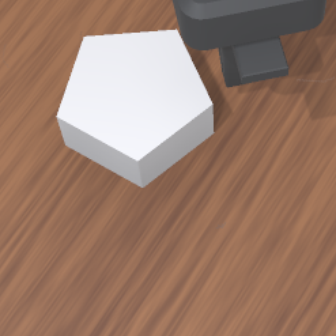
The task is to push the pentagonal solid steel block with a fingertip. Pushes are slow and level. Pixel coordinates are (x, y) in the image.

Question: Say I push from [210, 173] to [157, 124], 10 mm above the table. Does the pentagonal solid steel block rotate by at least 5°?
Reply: No.
